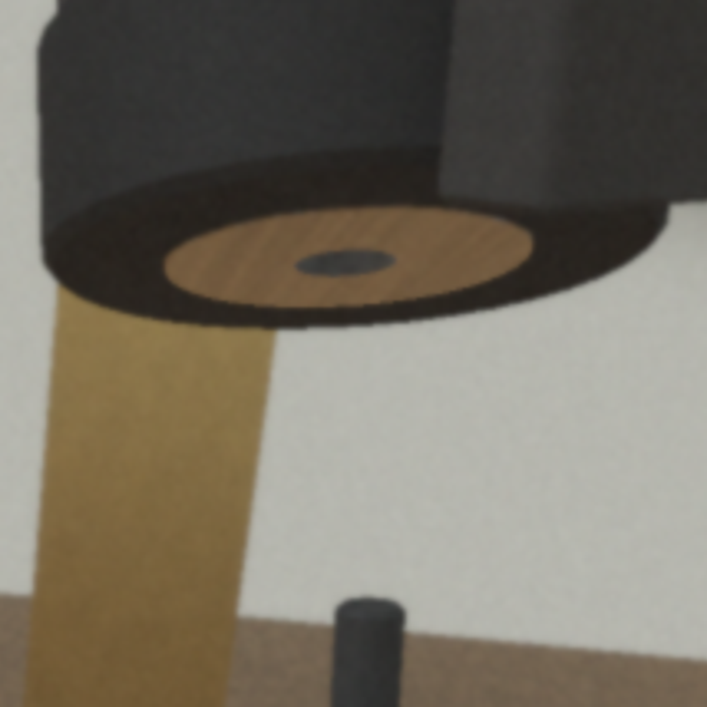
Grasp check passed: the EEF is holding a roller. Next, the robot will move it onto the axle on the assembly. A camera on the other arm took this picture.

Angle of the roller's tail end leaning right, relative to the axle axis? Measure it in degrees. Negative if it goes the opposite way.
-3.0
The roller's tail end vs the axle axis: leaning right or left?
left
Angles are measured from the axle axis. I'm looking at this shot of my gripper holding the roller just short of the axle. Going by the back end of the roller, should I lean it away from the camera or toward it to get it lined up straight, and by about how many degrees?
Toward the camera, 16.2°
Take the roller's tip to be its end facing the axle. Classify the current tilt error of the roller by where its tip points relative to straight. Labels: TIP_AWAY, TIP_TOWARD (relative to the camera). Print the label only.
TIP_TOWARD
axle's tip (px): x=370, y=604
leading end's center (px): x=345, y=263
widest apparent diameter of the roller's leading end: 628 px
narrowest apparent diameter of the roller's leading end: 166 px
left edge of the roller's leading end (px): x=47, y=282
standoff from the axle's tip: 25.3 mm
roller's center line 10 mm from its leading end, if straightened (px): x=352, y=108
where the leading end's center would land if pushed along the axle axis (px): x=328, y=606
